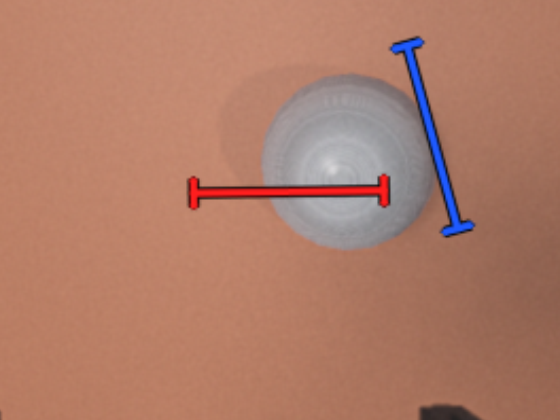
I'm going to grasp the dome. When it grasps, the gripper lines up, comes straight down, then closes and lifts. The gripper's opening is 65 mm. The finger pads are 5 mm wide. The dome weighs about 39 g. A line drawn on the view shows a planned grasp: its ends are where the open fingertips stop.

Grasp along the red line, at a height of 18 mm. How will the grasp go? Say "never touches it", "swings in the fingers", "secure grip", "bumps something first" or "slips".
bumps something first
